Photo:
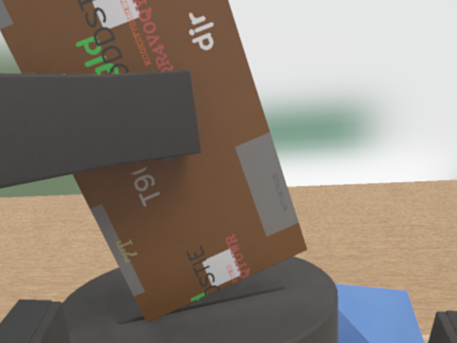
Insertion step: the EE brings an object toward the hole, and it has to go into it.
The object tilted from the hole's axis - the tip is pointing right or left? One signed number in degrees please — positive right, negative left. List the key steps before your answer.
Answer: Tip at [228, 285]
50 mm back along its center line: [161, 120]
If it were straight, that would be at [210, 108]
The difference has a component of 49.7 px left
At about 3.83 px/mm, that's 49.7 / 3.83 = 13.0 mm
Its top leans asin(13.0 / 50) = 15° that way, so its tip points right
Answer: 15
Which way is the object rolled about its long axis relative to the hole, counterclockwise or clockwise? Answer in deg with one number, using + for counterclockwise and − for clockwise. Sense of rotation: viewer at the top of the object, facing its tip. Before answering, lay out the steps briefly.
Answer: Across its tip, its midline runs from [151, 320] to [303, 251]
Matched to the hole, that would run from [151, 322] to [301, 250]
So it's rolled about 2° clockwise
Answer: -2
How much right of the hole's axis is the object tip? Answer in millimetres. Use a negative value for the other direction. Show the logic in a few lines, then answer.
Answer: Tip at [228, 285], hole at [205, 304]
Gap along the axis ≈ 7.1 mm
Pushed straight in, it lands at [230, 306]
Its miss has a component of 24.9 px right
Scale that way ≈ 3.19 px/mm
Offset = 24.9 / 3.19 = 7.8 mm
Answer: 7.8
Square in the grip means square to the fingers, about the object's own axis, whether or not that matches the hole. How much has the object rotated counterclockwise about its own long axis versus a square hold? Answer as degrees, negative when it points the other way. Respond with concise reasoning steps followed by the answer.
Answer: Across its tip, its midline runs from [151, 320] to [303, 251]
Square in the fingers, that would run from [156, 326] to [294, 248]
So it's rolled about 13° clockwise
Answer: -13
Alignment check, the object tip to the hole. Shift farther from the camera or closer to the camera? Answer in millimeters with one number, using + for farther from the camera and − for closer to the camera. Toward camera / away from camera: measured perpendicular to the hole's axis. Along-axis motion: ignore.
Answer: 3.7
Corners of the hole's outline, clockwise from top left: [122, 321], [280, 287], [282, 288], [123, 323]
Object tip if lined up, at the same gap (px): [202, 283]
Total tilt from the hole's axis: 15°
